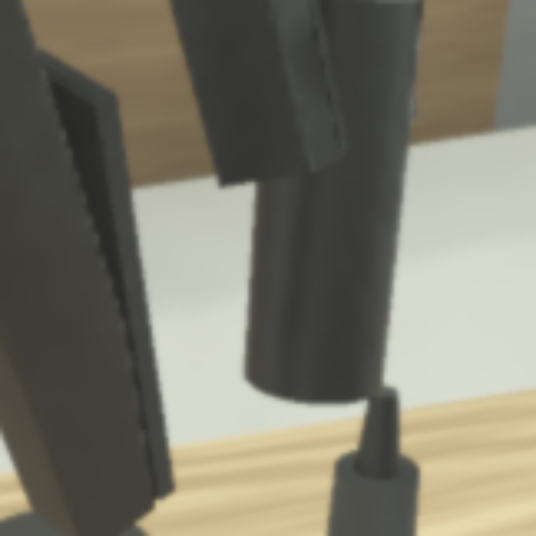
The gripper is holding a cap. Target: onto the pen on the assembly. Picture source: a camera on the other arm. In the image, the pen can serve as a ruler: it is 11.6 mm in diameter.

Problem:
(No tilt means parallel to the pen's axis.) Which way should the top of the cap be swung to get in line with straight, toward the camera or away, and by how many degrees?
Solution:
Toward the camera, 4.8°
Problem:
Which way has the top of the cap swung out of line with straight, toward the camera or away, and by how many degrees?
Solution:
Away from the camera, 4.8°
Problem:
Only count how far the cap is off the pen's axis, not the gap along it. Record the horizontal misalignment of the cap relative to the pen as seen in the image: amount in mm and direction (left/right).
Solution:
8.1 mm left
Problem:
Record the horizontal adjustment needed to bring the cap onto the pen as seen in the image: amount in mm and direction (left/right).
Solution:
8.1 mm right
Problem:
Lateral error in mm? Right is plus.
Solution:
-8.1 mm
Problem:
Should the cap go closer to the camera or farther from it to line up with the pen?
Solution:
Farther
